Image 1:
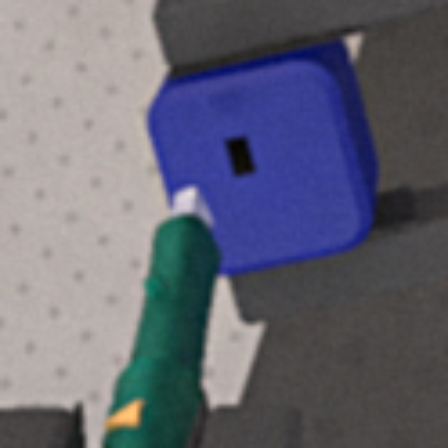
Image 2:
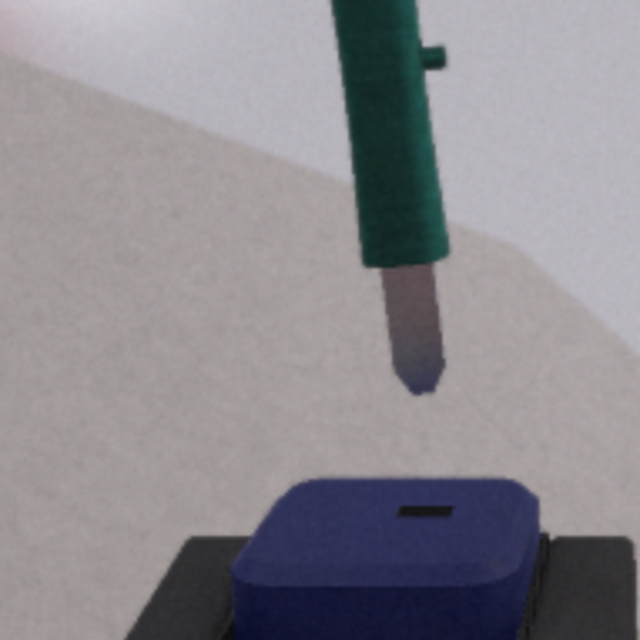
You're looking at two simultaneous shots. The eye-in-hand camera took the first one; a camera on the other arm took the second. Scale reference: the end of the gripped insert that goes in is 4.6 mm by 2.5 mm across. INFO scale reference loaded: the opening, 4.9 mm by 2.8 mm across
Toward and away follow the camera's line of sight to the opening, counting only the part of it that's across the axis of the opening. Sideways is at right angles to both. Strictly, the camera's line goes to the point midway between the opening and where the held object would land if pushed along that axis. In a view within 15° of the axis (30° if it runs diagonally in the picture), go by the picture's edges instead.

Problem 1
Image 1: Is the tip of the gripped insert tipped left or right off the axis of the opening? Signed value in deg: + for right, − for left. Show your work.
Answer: Tip at (196, 197)
50 mm back along its center line: (156, 426)
If it were straight, that would be at (115, 403)
The difference has a component of 47.0 px right
At about 11.19 px/mm, that's 47.0 / 11.19 = 4.2 mm
Its rear end leans asin(4.2 / 50) = 5° that way, so its tip points left
Answer: -5
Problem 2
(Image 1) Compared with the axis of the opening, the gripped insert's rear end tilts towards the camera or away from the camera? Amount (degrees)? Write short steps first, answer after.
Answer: Tip at (196, 197)
50 mm back along its center line: (156, 426)
If it were straight, that would be at (115, 403)
The difference has a component of 10.1 px away from the camera
At about 9.89 px/mm, that's 10.1 / 9.89 = 1.0 mm
Its rear end leans asin(1.0 / 50) = 1° that way, so its tip points towards the camera
Answer: Away, 1°
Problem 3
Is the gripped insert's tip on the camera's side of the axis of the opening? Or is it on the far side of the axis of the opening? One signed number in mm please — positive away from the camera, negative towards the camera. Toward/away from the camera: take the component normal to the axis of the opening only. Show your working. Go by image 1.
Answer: Image 1: tip at (196, 197), opening at (240, 156)
Image 2: tip at (423, 392), opening at (425, 511)
Let g be the gap along the axis, d the offset away from image 1's camera, and s the offset to the right in image 1
s ≈ -3.1 mm
In image 1 it looks 6.0 mm out along the axis: 0.37 g + 0.93 d + 0.02 s = 6.0
In image 2 it looks 10.7 mm out along the axis: 0.93 g + 0.25 d - 0.26 s = 10.7
Solving: g = 10.0 mm, d = 2.6 mm
Answer: +2.6
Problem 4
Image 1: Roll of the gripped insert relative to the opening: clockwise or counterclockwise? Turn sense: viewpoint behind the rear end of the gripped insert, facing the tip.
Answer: Counterclockwise
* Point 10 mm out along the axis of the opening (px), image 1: (229, 187)
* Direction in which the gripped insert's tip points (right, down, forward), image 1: [-0.07, -0.37, 0.93]
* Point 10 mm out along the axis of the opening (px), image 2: (420, 405)
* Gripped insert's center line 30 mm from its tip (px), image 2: (382, 65)
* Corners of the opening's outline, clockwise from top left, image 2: (400, 506), (454, 506), (449, 517), (394, 517)
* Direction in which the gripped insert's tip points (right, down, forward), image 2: [0.06, 0.95, 0.30]
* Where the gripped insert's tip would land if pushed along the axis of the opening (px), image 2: (428, 495)
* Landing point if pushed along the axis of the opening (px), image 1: (208, 166)
